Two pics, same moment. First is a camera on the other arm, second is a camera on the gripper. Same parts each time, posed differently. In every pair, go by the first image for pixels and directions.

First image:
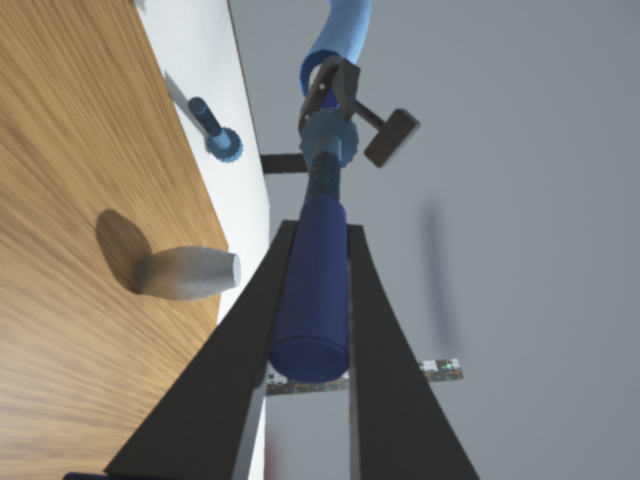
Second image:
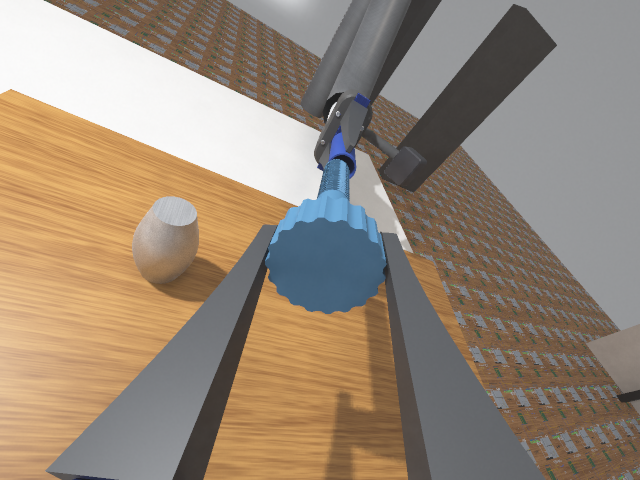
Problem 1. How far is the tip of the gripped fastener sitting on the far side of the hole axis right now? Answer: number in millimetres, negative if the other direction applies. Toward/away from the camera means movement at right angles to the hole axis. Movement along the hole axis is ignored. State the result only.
4
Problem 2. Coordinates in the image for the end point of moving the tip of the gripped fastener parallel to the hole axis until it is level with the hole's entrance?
(319, 222)

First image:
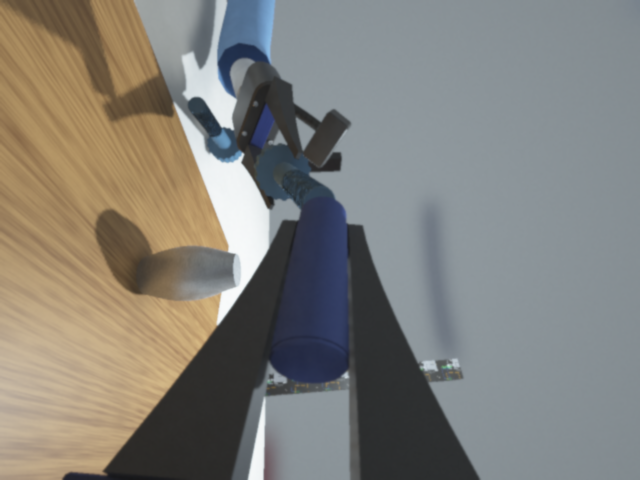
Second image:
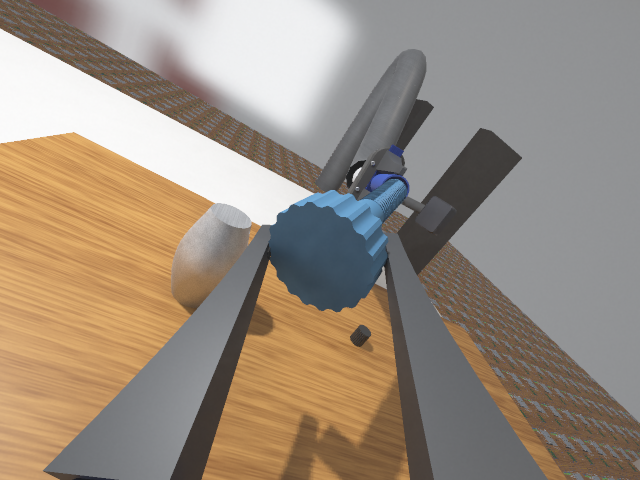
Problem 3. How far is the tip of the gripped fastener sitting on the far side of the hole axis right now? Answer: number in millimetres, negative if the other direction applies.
3
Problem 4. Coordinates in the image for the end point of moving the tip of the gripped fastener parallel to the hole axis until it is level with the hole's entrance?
(317, 220)
